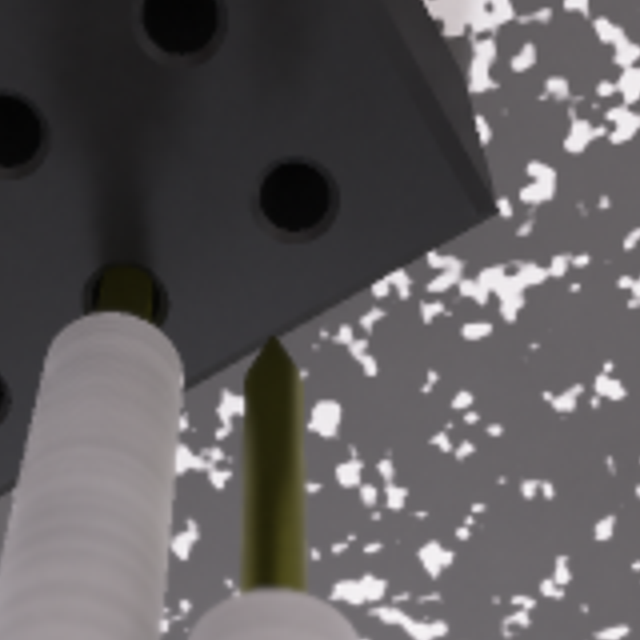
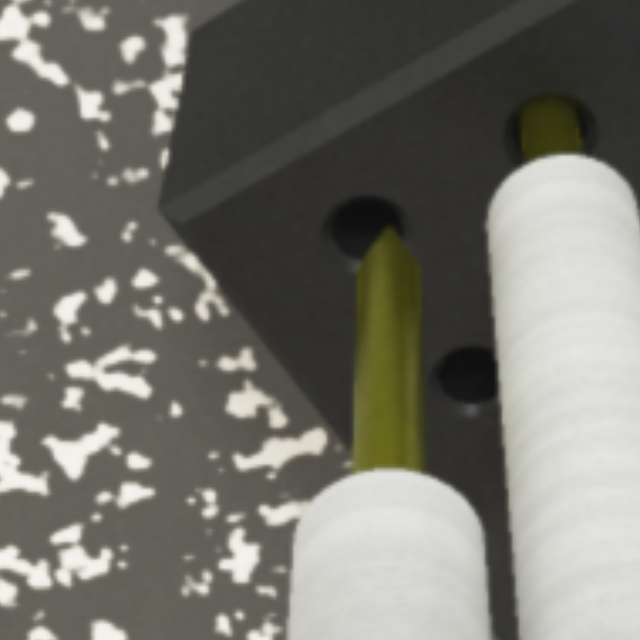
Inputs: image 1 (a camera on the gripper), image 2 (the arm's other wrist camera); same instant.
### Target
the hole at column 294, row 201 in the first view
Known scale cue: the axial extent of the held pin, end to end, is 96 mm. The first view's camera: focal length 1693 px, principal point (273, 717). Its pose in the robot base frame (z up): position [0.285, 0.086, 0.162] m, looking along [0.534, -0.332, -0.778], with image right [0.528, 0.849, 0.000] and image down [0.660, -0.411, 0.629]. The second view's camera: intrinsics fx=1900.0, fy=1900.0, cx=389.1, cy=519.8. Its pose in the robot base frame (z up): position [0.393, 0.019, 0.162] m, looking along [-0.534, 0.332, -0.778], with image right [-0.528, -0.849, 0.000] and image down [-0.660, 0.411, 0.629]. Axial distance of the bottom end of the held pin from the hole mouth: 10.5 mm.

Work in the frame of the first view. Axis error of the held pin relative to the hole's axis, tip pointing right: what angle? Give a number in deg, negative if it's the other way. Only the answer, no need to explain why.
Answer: 0
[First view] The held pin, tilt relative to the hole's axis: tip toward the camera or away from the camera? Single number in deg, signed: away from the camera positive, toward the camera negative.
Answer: -3
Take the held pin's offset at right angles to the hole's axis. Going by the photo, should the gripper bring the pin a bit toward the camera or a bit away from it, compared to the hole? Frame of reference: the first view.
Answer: A bit toward the camera, 7 mm.
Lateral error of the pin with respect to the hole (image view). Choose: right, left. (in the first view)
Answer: Left
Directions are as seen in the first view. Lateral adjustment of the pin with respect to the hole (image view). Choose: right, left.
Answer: Right
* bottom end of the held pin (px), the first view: (273, 338)
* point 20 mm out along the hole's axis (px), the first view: (297, 314)
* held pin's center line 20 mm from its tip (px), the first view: (273, 489)
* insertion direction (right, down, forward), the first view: [0.00, -0.63, 0.78]
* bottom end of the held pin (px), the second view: (388, 230)
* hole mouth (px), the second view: (367, 235)
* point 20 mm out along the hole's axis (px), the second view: (365, 383)
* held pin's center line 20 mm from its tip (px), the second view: (389, 378)
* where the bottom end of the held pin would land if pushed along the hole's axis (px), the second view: (389, 159)
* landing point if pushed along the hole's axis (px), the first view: (273, 279)
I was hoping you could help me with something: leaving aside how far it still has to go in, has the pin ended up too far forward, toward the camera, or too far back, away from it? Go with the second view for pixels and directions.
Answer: forward
